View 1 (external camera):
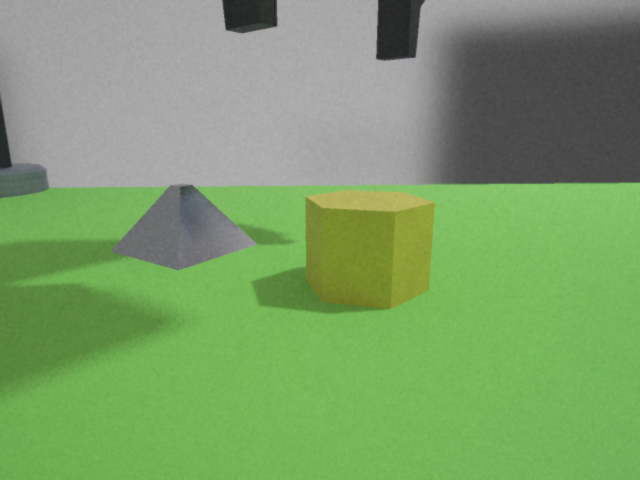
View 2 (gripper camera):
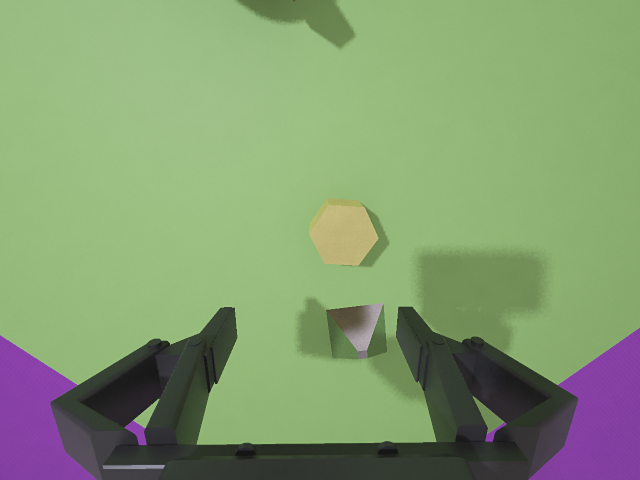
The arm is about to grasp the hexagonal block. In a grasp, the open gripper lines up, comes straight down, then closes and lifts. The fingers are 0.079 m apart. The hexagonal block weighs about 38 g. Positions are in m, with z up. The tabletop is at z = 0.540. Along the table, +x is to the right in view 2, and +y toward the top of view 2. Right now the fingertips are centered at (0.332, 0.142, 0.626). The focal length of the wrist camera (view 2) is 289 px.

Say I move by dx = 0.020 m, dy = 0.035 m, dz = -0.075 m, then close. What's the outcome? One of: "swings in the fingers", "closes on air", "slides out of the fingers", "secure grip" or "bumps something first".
secure grip

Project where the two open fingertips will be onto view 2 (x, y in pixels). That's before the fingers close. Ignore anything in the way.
(288, 220) and (399, 220)
